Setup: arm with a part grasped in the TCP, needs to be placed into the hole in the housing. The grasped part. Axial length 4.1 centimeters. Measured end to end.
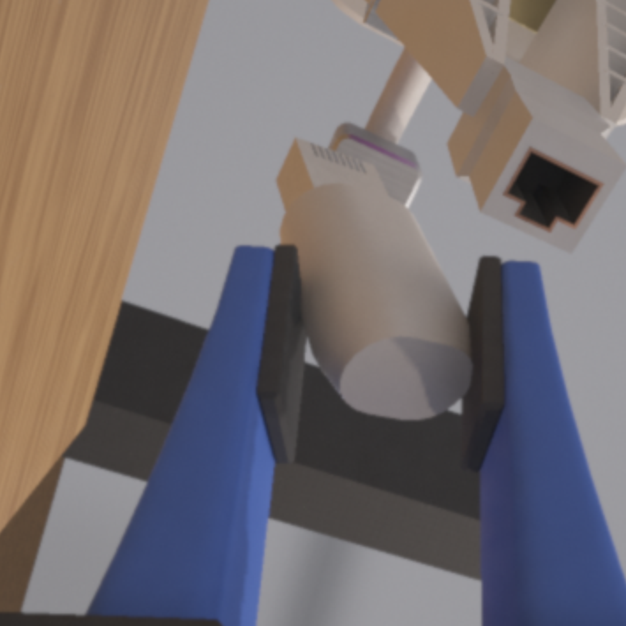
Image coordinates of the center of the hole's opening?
[553, 189]

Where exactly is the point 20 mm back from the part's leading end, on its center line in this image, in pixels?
[358, 256]

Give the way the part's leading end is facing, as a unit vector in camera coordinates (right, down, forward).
[-0.29, -0.65, 0.71]

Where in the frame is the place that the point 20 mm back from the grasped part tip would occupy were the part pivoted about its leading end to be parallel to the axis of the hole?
[317, 230]

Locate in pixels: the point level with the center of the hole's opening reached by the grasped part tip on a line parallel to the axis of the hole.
[328, 146]

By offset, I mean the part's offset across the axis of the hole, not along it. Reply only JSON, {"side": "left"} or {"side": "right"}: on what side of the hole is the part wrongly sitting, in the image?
{"side": "left"}

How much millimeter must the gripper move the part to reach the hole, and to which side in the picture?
30.9 mm to the right

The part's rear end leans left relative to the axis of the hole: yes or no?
no

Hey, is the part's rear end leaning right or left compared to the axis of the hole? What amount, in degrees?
10° right

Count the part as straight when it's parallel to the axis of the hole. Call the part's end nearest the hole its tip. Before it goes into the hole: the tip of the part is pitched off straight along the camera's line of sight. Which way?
Toward the lens

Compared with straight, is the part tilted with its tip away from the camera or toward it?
It's tilted with its tip toward the camera.

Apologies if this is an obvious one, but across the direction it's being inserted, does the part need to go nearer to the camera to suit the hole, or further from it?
further

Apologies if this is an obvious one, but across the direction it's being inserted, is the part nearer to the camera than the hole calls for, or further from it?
nearer
